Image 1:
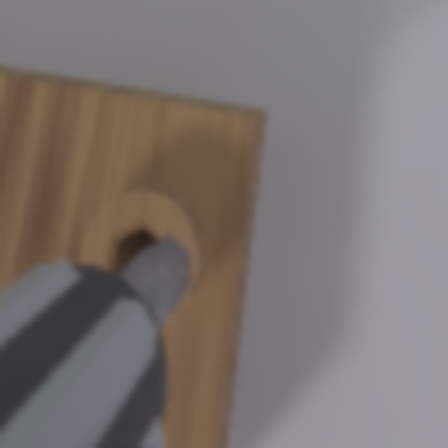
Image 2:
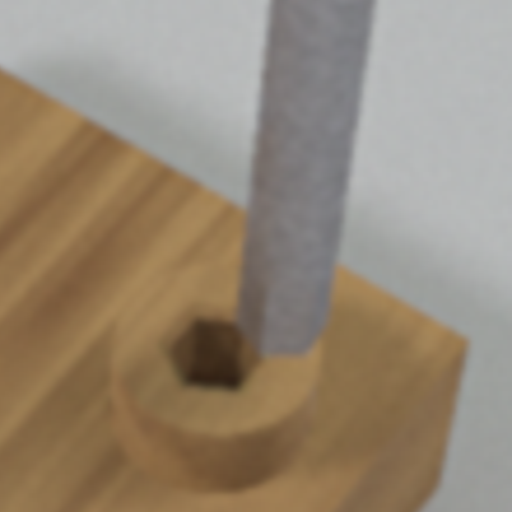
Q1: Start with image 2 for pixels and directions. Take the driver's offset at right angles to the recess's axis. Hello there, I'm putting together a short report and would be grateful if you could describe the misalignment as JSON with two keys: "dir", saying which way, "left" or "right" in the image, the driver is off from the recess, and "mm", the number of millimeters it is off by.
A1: {"dir": "right", "mm": 5.1}

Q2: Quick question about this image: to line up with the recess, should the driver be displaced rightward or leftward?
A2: It should be displaced leftward.

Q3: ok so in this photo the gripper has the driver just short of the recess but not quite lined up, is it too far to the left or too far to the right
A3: too far to the right

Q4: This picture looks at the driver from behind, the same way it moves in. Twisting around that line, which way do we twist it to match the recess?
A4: Clockwise.

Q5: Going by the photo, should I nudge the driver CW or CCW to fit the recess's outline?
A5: Nudge it 7.9° CW.

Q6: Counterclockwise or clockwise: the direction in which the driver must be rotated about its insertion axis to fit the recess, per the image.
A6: clockwise

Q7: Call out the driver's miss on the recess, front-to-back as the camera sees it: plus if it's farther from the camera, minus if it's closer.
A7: -1.7 mm

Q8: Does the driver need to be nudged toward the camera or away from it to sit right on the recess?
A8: Away from it

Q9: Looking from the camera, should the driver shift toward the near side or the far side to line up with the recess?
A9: Far side
